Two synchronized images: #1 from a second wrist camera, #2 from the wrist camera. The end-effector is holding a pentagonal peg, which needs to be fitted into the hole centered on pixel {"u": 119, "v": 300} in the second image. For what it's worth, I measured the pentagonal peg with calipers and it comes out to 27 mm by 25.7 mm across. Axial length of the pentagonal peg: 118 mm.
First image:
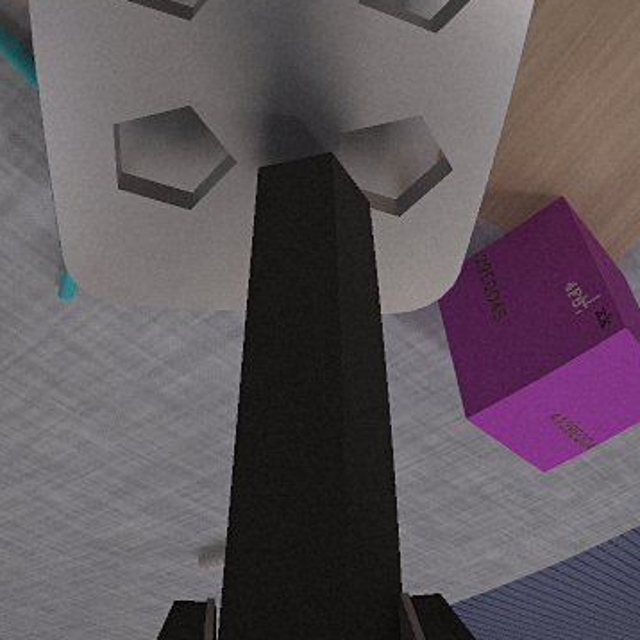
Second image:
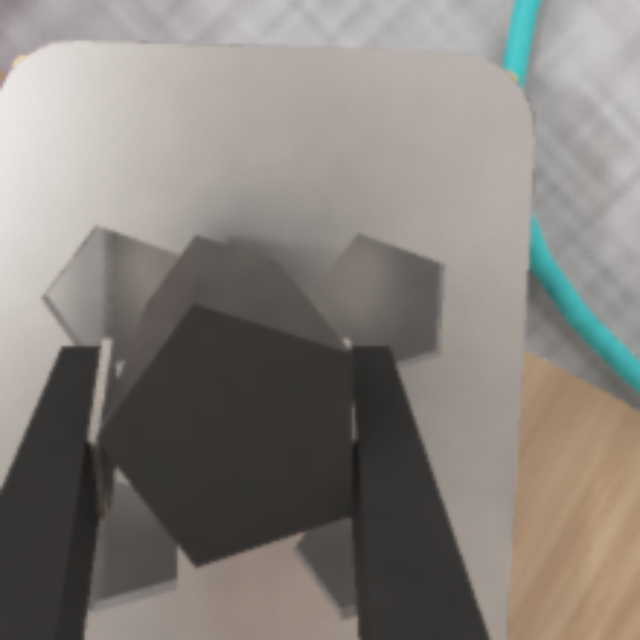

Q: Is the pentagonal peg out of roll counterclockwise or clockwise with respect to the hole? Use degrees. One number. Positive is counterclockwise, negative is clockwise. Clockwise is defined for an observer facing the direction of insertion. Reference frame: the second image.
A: 2
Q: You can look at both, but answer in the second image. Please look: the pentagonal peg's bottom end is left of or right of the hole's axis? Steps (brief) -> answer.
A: Tip at (218, 303), hole at (119, 300)
Gap along the axis ≈ 11.5 mm
Pushed straight in, it lands at (220, 297)
Its miss has a component of 101.3 px right
Scale that way ≈ 4.86 px/mm
Offset = 101.3 / 4.86 = 20.8 mm
Answer: right
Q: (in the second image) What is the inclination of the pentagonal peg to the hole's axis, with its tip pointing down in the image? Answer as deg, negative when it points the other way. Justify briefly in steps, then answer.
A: Tip at (218, 303)
50 mm back along its center line: (223, 340)
If it were straight, that would be at (205, 339)
The difference has a component of 0.7 px down in the image
At about 6.37 px/mm, that's 0.7 / 6.37 = 0.1 mm
Its back end leans asin(0.1 / 50) = 0° that way
Answer: 0
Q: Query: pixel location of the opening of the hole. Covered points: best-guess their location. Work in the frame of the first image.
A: (390, 167)
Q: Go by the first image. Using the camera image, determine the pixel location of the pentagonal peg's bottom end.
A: (307, 199)
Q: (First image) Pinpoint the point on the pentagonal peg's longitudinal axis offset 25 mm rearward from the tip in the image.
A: (308, 276)
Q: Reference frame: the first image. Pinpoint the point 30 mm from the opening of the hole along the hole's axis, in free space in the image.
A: (411, 252)
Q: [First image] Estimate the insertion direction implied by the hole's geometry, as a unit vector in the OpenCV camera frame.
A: [0.00, -0.58, 0.81]
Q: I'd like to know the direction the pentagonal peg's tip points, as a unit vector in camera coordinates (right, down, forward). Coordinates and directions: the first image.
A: [0.06, -0.58, 0.81]
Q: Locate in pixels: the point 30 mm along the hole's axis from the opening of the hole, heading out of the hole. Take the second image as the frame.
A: (99, 318)
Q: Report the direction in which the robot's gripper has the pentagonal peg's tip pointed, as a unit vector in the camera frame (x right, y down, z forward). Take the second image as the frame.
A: [-0.06, -0.13, 0.99]
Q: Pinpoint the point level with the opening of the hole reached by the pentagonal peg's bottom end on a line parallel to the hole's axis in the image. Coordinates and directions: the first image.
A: (304, 169)
